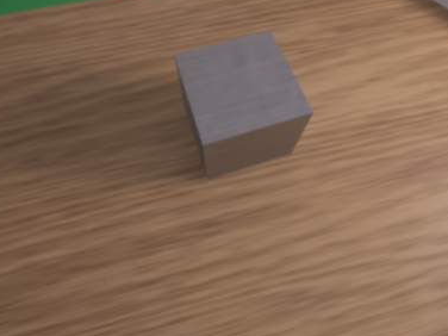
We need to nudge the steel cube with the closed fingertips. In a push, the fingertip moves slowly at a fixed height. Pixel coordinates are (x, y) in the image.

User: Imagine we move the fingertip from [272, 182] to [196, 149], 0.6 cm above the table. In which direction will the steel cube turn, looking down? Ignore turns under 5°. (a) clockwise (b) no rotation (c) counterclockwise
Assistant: a
